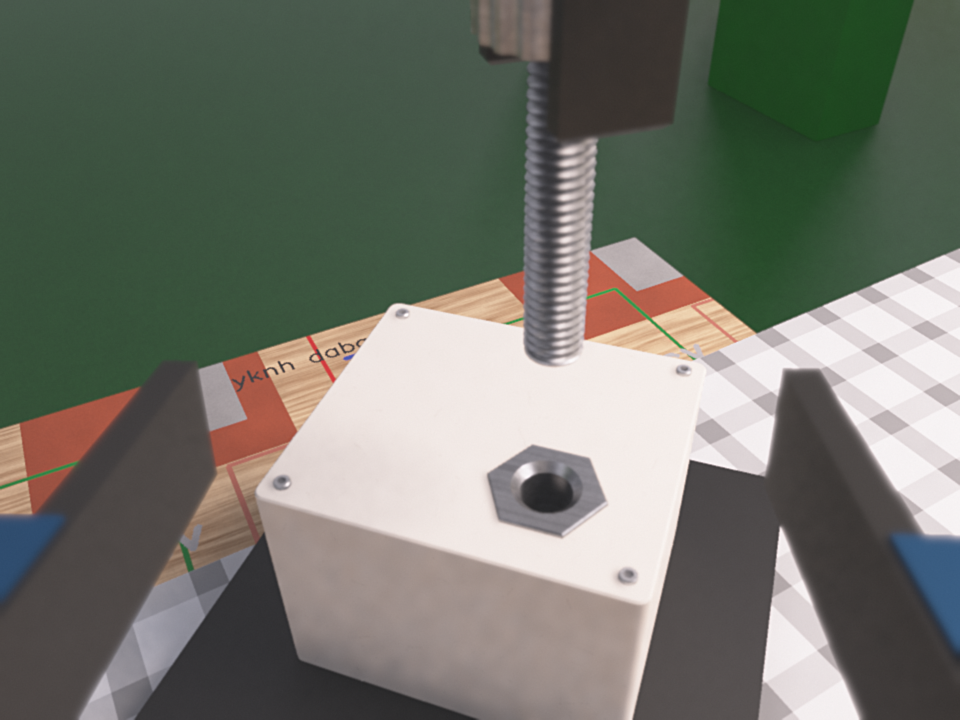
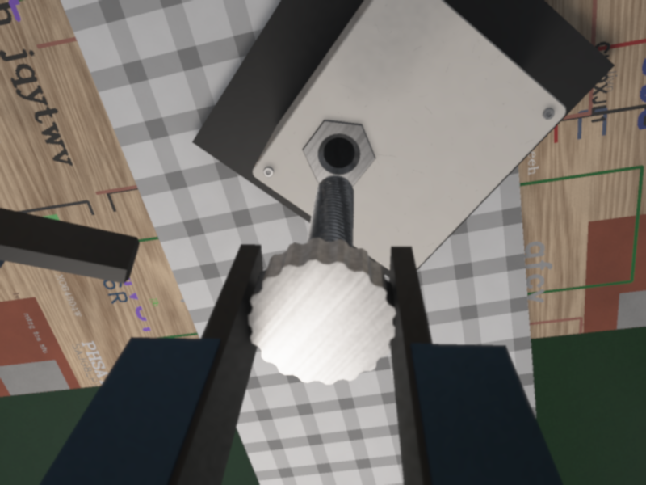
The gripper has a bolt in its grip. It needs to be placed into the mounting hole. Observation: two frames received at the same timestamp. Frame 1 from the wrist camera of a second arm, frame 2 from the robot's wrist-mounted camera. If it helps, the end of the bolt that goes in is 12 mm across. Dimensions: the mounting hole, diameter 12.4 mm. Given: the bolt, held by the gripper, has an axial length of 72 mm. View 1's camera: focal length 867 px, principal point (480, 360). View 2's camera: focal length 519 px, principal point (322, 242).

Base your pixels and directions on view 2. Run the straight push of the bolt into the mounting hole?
Yes. It's lined up and straight, so push it straight in.

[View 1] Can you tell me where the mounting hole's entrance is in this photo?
(546, 486)

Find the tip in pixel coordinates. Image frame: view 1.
(552, 349)

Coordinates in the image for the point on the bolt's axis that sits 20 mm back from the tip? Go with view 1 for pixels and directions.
(556, 264)

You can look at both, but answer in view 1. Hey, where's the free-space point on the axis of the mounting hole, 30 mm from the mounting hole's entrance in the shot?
(551, 386)

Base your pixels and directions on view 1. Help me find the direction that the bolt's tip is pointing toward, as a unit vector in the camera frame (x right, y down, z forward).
[0.02, 0.77, 0.64]

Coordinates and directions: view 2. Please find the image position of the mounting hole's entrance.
(339, 154)

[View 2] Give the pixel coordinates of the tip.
(335, 192)

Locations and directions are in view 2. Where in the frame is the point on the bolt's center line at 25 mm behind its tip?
(332, 224)

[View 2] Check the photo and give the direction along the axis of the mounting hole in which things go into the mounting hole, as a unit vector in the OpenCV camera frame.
[0.06, -0.45, 0.89]

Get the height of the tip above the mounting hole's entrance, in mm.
39.4 mm

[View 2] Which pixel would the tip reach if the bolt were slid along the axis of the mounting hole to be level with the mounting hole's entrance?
(339, 154)

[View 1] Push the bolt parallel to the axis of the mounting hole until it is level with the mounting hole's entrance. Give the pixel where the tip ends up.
(546, 486)
